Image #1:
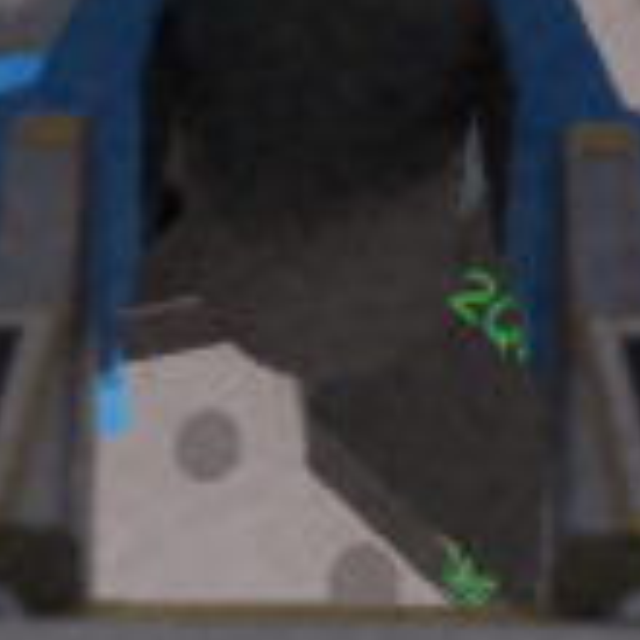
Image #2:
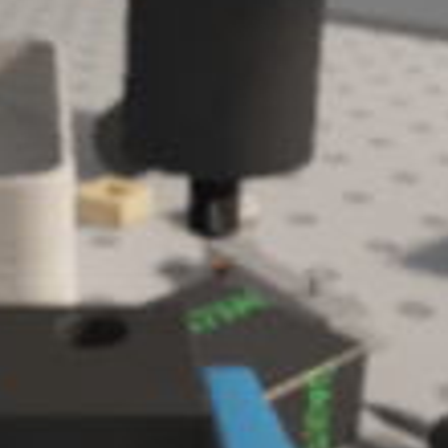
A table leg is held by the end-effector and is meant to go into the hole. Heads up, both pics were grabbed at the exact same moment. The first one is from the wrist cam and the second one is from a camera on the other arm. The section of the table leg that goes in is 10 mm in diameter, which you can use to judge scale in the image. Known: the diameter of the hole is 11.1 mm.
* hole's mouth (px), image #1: [146, 197]
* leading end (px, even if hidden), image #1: [322, 292]
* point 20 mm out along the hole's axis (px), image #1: [135, 130]
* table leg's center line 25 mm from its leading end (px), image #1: [324, 207]
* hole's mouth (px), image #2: [92, 329]
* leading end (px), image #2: [212, 230]
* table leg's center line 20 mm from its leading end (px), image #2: [217, 122]
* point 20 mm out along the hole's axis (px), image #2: [93, 213]
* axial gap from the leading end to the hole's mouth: 8.1 mm
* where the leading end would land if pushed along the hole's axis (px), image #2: [210, 272]
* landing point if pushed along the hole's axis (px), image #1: [321, 316]
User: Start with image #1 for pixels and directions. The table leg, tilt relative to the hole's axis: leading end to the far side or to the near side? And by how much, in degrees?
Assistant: 0.0°
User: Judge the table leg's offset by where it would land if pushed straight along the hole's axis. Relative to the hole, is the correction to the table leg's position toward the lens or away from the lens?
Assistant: Away from the lens
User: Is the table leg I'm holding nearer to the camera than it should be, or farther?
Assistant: It's nearer than it should be.
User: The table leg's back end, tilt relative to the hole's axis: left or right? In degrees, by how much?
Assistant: 0.0°
